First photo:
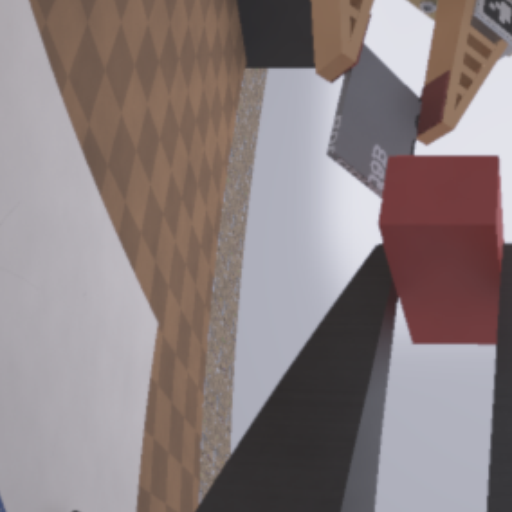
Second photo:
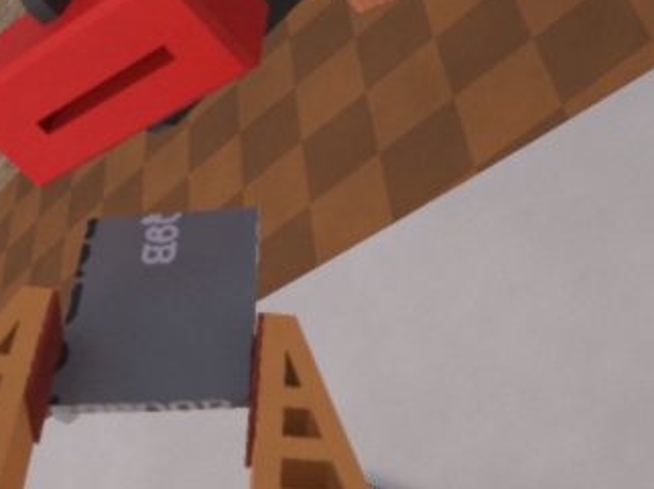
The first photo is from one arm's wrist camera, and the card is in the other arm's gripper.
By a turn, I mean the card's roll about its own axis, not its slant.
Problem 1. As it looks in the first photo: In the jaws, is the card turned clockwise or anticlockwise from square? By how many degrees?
clockwise, 12.3°
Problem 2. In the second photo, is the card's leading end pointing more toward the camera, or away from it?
away
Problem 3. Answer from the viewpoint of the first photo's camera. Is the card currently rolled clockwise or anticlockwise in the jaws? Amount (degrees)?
clockwise, 12.3°
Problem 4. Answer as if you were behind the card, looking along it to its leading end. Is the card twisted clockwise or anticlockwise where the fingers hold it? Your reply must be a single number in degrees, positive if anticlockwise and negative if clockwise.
+12.3
